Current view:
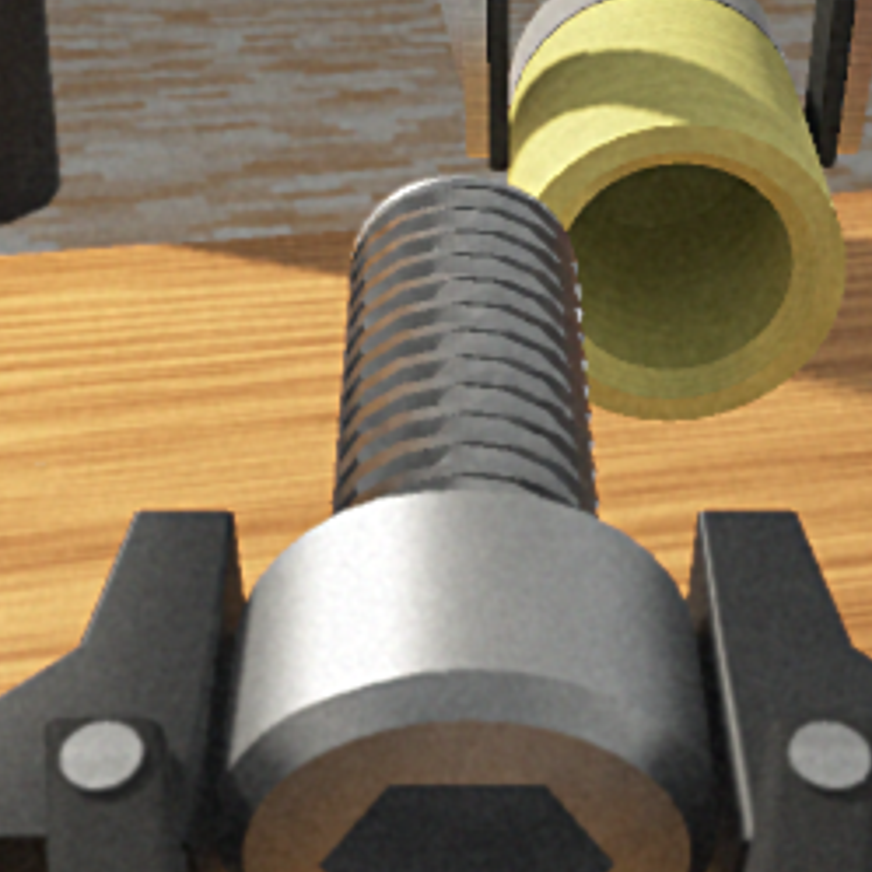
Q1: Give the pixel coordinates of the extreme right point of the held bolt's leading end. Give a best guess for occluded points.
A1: (567, 258)
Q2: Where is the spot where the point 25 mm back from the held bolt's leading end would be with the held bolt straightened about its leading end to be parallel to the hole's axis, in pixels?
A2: (455, 425)
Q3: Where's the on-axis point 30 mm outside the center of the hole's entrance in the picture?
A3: (706, 469)
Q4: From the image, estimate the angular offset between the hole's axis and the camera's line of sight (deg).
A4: 29
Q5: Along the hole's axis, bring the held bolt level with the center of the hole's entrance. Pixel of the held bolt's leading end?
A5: (464, 232)
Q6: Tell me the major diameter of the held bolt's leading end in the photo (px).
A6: 209
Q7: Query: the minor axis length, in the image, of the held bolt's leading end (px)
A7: 170
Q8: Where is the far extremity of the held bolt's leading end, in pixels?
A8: (471, 348)
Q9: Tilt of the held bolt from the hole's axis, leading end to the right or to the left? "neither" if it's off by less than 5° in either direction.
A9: neither
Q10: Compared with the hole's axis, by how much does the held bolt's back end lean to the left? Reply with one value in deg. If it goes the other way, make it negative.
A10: -1
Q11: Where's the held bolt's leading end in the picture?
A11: (463, 266)
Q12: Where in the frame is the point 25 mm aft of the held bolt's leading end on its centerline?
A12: (464, 458)
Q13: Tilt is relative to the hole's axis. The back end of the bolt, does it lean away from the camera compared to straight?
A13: Yes
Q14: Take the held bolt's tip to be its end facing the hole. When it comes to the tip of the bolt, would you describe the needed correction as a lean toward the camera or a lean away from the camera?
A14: Away
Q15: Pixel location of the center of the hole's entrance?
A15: (676, 280)
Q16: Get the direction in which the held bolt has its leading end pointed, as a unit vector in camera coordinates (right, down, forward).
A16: [0.00, -0.66, 0.75]
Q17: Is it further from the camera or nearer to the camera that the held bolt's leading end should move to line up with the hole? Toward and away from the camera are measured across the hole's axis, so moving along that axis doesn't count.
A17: Further
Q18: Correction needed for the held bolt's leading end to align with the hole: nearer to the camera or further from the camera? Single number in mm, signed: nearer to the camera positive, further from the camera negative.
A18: -6.2
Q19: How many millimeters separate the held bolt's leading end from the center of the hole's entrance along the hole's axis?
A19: 6.3 mm
